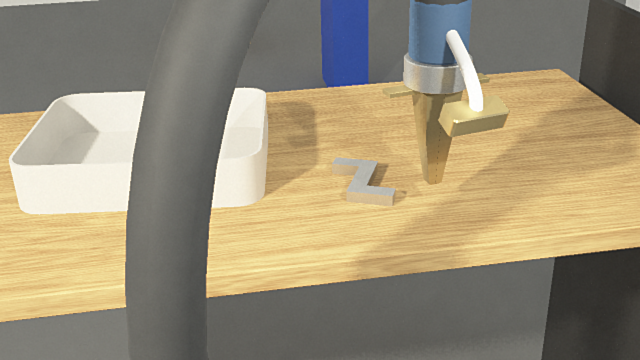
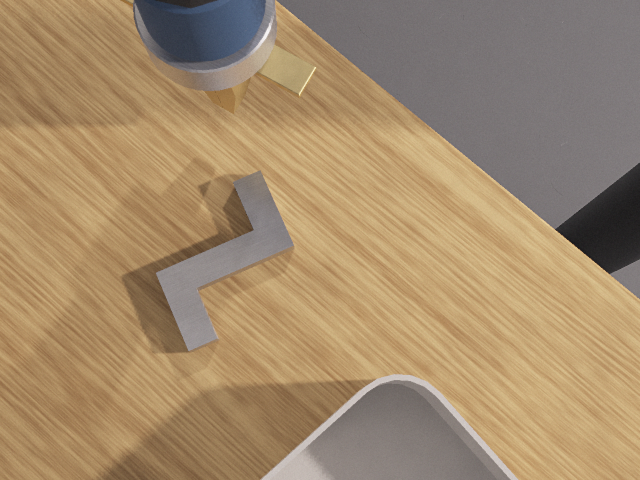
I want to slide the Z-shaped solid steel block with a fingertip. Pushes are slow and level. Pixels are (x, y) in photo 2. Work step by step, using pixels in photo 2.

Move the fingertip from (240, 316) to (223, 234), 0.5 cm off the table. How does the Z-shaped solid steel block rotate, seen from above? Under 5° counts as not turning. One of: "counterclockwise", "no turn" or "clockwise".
Center of mass: (226, 260)
Looking along the push, its line passes 0.2 cm right of the center of mass.
That leaves almost no lever to turn it.
Answer: no turn
